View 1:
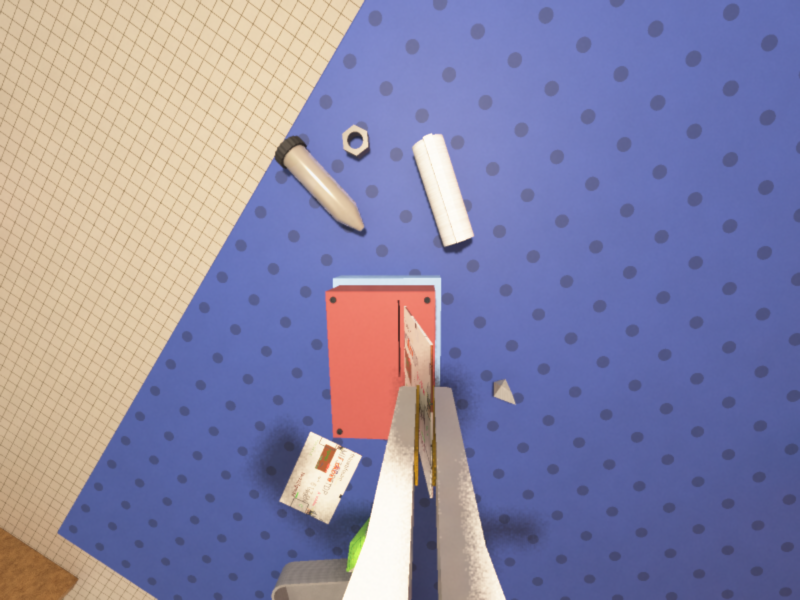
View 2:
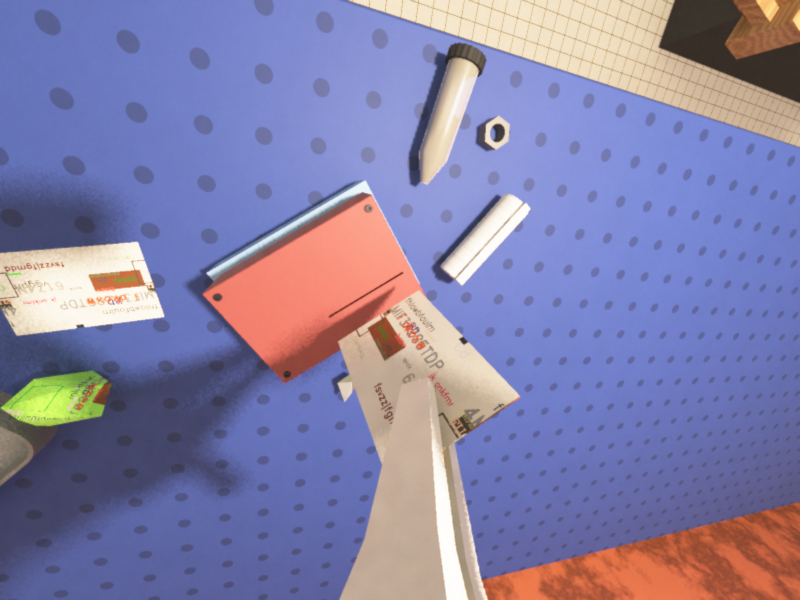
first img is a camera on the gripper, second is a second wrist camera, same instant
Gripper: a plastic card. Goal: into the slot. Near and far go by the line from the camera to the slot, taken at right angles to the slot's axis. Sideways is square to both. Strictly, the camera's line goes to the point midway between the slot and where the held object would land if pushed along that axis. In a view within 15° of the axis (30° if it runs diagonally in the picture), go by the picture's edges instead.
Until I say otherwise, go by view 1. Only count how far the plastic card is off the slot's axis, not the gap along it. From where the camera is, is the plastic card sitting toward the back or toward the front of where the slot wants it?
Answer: front
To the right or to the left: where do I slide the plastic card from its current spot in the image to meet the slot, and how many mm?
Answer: To the left, 5 mm
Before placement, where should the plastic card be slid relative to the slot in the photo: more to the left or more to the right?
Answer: It should be slid more to the left.
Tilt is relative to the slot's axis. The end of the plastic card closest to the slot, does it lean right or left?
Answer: It leans left.
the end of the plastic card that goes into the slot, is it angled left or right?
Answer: left
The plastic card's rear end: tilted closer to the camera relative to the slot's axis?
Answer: Yes
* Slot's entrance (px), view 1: (399, 339)
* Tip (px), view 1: (405, 349)
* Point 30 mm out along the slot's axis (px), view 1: (394, 354)
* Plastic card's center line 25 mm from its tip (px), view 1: (410, 363)
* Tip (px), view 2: (379, 315)
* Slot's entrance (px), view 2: (366, 294)
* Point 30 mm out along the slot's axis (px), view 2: (374, 313)
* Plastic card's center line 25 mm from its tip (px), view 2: (394, 340)
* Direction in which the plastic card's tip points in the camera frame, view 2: [-0.36, -0.46, 0.81]
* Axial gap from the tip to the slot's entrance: 24 mm
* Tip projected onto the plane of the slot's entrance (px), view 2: (371, 300)
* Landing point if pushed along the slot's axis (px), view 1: (407, 338)
